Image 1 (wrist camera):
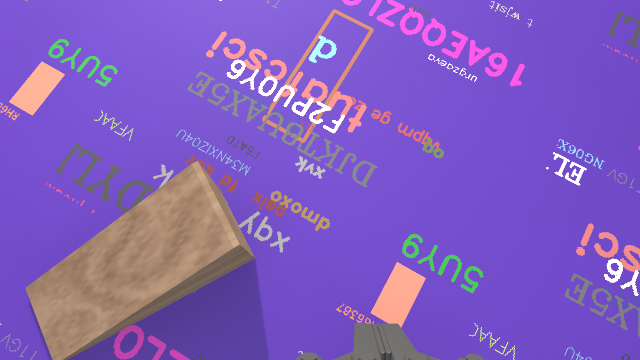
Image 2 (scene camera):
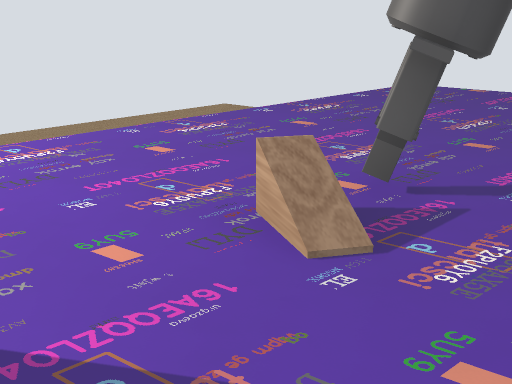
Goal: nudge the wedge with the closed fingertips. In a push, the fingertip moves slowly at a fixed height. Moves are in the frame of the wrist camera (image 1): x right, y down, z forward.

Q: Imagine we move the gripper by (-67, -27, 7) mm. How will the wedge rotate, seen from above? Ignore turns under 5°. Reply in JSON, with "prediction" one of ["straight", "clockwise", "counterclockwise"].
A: {"prediction": "counterclockwise"}

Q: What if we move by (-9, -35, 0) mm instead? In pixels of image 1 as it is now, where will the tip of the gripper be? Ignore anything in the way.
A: (350, 240)

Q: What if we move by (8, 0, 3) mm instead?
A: (399, 342)
